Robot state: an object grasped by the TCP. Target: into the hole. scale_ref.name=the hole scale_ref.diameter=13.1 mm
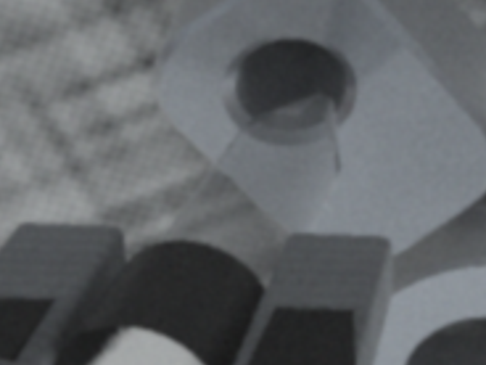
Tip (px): (321, 105)
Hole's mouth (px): (290, 91)
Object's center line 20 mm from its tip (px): (254, 211)
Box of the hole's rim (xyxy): [233, 43, 346, 136]
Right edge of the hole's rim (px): (345, 96)
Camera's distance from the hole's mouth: 15.0 cm
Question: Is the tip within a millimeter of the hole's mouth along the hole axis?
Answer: Yes
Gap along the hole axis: 0.6 mm
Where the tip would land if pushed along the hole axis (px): (321, 102)
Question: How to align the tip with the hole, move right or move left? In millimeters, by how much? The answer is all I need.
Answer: 3.9 mm left
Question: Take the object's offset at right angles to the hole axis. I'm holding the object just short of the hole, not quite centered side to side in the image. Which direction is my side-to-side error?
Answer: Rightward.
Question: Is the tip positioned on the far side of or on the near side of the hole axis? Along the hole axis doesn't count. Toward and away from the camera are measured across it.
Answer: Far side
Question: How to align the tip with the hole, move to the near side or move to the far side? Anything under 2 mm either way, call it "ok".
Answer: ok
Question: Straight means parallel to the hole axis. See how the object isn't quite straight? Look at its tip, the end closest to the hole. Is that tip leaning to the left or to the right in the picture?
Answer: Right
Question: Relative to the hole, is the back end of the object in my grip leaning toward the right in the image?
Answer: No
